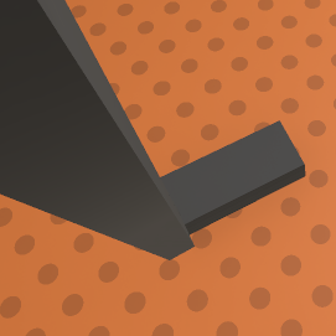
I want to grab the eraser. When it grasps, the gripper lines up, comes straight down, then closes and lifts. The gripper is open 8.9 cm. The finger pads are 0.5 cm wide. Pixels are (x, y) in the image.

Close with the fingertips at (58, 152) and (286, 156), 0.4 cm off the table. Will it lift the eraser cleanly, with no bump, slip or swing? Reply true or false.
false
